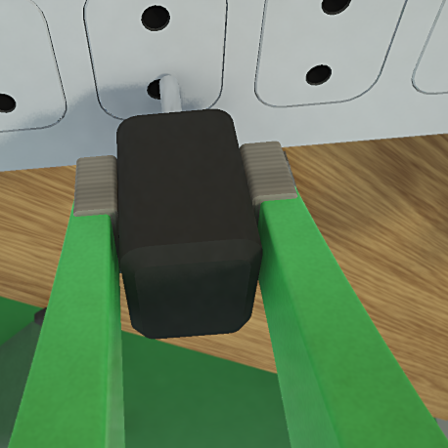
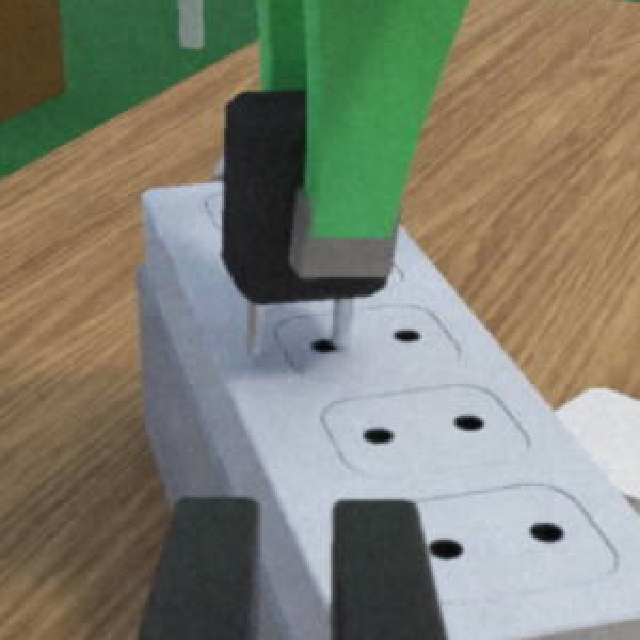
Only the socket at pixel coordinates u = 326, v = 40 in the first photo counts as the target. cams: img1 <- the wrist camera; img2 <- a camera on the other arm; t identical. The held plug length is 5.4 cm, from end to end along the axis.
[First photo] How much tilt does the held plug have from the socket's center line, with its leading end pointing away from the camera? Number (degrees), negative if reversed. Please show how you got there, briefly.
Leading end at [169, 113]
50 mm back along its center line: [190, 283]
If it were straight, that would be at [189, 289]
The difference has a component of 6.0 px toward the camera
At about 2.69 px/mm, that's 6.0 / 2.69 = 2.2 mm
Its rear end leans asin(2.2 / 50) = 3° that way, so its leading end points away from the camera
So: 3
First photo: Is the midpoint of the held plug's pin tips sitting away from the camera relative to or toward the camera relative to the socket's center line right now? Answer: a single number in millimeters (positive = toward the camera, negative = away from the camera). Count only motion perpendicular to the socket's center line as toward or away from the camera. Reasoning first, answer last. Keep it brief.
The first photo: leading end at [169, 113], socket at [326, 40]
The second photo: leading end at [298, 347], socket at [424, 429]
Let g be the gap along the axis, d the offset away from the first photo's camera, and s the offset to the right in the first photo
s ≈ -38.8 mm
In the first photo it looks -1.1 mm out along the axis: 0.65 g + 0.74 d + 0.17 s = -1.1
In the second photo it looks 15.9 mm out along the axis: 0.85 g - 0.32 d - 0.42 s = 15.9
Solving: g = 1.8 mm, d = 5.9 mm
So: -5.9
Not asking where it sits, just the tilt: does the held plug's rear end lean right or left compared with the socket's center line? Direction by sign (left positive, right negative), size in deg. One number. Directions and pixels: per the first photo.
-1
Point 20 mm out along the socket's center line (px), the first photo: [351, 101]
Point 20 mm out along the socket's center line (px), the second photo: [429, 340]
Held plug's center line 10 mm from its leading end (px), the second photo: [301, 306]
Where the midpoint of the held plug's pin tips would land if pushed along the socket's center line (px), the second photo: [298, 354]
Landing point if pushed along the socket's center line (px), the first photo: [169, 109]
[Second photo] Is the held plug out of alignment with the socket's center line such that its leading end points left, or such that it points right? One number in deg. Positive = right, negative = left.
-3
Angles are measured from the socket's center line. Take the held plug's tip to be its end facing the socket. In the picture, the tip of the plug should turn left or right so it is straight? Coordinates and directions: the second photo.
right
